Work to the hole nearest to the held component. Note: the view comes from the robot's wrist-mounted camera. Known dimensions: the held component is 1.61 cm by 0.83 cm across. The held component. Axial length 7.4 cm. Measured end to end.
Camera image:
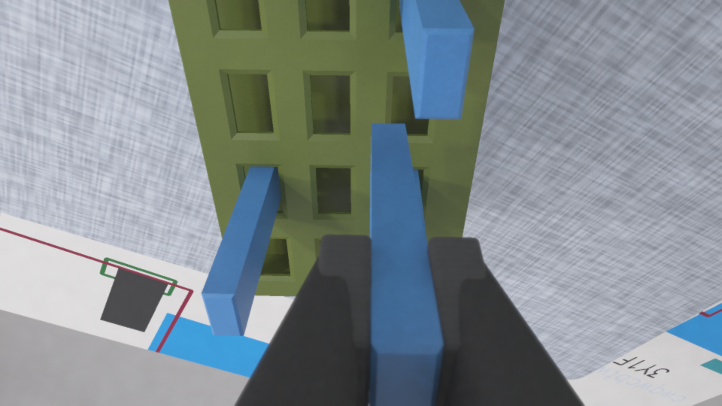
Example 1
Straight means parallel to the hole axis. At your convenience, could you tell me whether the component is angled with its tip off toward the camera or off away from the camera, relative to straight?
Away

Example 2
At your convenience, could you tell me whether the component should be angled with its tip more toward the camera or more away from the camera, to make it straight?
Toward

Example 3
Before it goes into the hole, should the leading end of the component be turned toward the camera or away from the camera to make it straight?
toward

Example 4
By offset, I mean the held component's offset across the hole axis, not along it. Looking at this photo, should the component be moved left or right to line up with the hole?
It should be moved right.

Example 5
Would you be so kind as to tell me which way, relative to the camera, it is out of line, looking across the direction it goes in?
Toward the camera

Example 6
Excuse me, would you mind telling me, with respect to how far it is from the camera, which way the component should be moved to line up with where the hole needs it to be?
Farther from the camera

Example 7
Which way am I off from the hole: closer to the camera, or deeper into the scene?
Closer to the camera.
